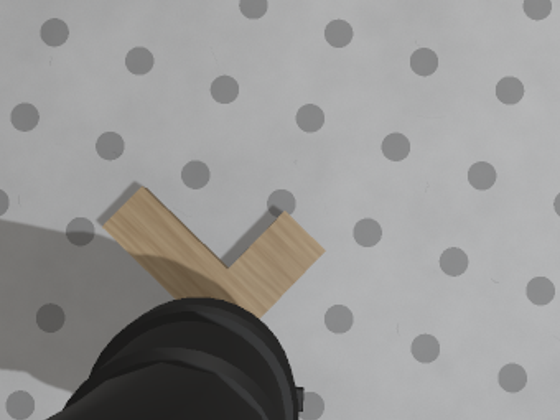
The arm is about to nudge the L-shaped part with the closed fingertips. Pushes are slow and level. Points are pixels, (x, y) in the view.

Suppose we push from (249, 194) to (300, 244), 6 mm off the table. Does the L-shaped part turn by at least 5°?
Yes
